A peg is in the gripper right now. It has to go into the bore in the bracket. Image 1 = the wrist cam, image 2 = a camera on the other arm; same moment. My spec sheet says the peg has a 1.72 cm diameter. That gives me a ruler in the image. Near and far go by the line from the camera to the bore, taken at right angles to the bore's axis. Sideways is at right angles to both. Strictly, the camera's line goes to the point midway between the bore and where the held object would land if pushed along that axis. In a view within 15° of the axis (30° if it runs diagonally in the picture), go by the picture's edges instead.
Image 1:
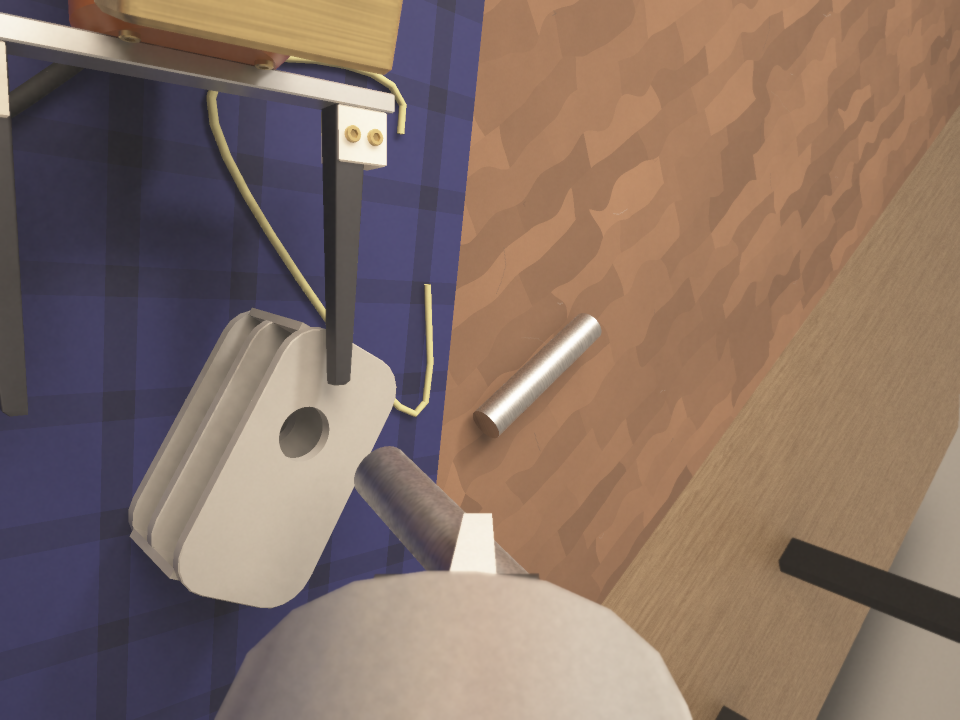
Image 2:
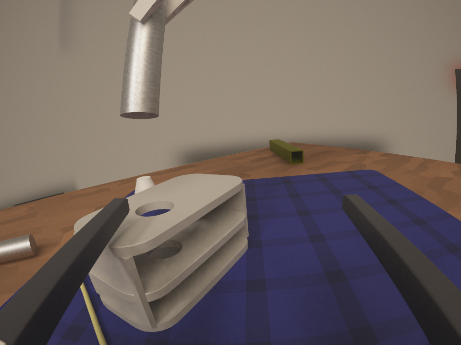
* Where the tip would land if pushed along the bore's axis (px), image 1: (304, 433)

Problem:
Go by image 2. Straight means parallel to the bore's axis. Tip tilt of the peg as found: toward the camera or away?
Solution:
As found, the tip is tilted 10° toward the camera.

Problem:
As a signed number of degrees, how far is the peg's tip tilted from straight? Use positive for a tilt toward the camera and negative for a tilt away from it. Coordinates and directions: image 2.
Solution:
+10°
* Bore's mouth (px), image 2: (154, 208)
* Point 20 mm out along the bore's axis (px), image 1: (337, 450)
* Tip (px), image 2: (139, 115)
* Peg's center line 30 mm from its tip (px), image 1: (436, 530)

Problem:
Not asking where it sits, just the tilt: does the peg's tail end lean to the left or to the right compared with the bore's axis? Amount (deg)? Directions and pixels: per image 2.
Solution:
Right, 10°

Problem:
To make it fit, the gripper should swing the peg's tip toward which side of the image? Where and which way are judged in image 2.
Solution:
Right
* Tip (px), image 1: (380, 472)
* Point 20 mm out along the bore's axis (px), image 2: (146, 166)
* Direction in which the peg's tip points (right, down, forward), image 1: [-0.59, -0.40, 0.71]
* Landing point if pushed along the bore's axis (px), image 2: (154, 208)
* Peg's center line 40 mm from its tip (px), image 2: (146, 34)
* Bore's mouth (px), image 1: (304, 434)

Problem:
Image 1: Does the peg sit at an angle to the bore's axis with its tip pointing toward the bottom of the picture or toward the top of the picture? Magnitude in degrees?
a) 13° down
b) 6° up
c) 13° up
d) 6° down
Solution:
c

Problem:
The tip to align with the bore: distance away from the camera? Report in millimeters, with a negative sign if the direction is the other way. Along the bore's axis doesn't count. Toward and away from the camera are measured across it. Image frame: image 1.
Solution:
0.1
